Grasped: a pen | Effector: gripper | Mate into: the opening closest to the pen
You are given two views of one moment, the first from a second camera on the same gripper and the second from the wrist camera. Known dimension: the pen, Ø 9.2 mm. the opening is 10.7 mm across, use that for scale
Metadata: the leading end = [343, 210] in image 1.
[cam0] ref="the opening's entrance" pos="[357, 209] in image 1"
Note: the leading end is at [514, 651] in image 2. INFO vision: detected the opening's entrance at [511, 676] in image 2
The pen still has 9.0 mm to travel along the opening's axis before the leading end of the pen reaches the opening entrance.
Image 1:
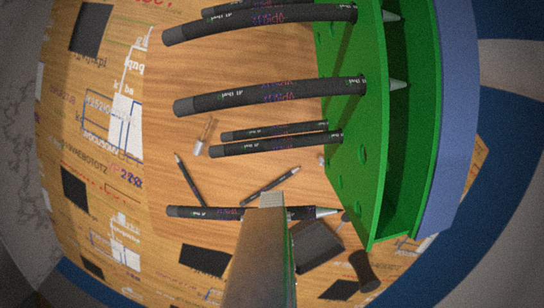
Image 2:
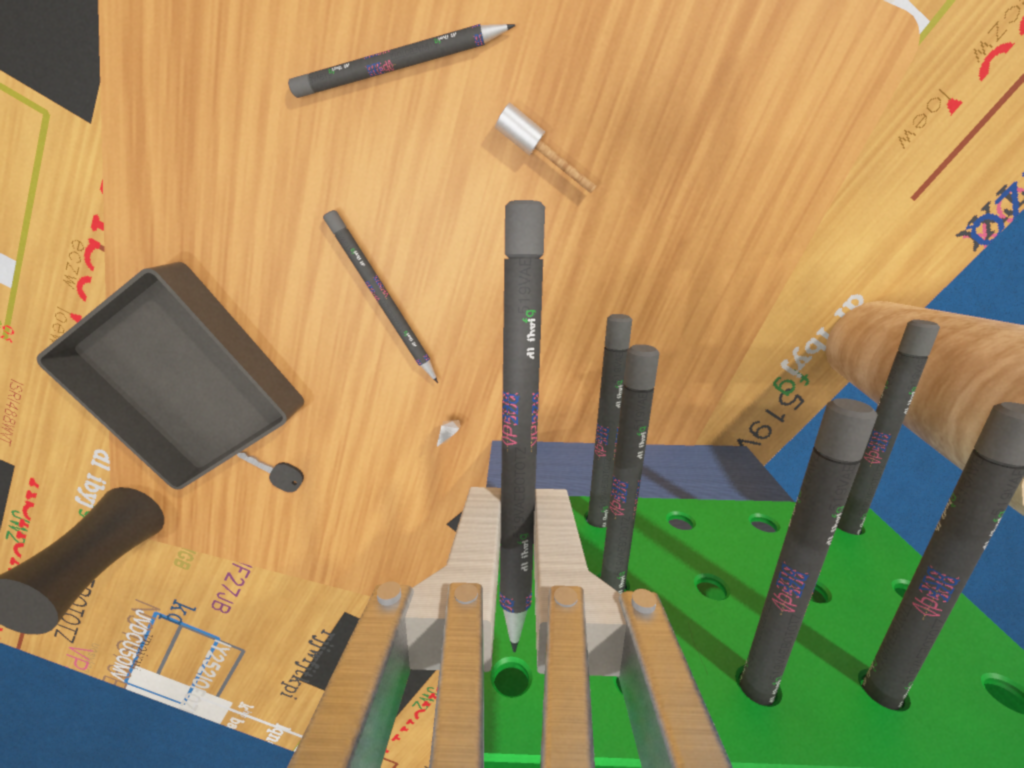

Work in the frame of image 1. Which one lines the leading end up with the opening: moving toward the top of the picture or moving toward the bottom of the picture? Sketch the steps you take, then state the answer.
Leading end at [343, 210], opening at [357, 209]
Gap along the axis ≈ 9.0 mm
Pushed straight in, it lands at [357, 207]
Its miss has a component of 2.3 px toward the top of the picture
Scale that way ≈ 1.58 px/mm
Offset = 2.3 / 1.58 = 1.5 mm
Answer: Down
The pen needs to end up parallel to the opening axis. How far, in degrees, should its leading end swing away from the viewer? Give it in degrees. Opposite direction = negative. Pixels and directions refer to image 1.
6
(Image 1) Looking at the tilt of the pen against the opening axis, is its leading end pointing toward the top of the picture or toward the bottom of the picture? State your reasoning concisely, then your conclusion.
Leading end at [343, 210]
50 mm back along its center line: [264, 213]
If it were straight, that would be at [262, 221]
The difference has a component of 7.5 px toward the top of the picture
At about 1.59 px/mm, that's 7.5 / 1.59 = 4.7 mm
Its tail end leans asin(4.7 / 50) = 5° that way, so its leading end points toward the bottom of the picture
Answer: Down
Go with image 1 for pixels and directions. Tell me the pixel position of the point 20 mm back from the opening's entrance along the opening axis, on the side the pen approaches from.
[327, 215]
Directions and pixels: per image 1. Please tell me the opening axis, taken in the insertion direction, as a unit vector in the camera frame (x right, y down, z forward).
[0.99, -0.12, -0.03]
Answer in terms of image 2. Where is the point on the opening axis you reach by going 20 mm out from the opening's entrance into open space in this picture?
[512, 629]
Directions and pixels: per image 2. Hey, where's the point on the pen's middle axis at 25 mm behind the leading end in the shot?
[516, 579]
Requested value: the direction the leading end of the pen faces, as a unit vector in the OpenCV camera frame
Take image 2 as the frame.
[-0.02, 0.97, 0.25]
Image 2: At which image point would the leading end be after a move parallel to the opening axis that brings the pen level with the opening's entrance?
[513, 671]
